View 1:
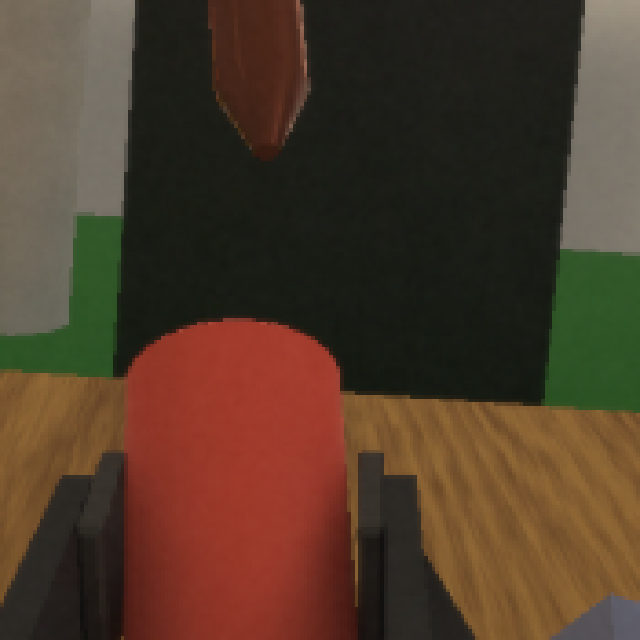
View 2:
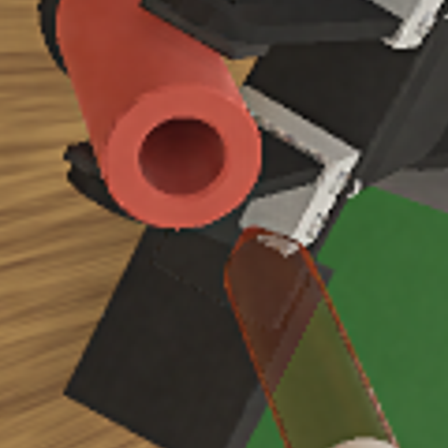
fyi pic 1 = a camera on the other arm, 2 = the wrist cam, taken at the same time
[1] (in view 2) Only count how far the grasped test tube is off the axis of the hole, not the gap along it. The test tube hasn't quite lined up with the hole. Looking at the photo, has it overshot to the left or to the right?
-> It has overshot to the right.
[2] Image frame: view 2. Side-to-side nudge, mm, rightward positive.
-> -3.5 mm
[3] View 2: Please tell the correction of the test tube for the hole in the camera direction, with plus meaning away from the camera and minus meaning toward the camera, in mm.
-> +1.8 mm
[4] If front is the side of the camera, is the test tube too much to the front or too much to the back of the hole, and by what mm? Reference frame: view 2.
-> Too much to the front, 1.8 mm.
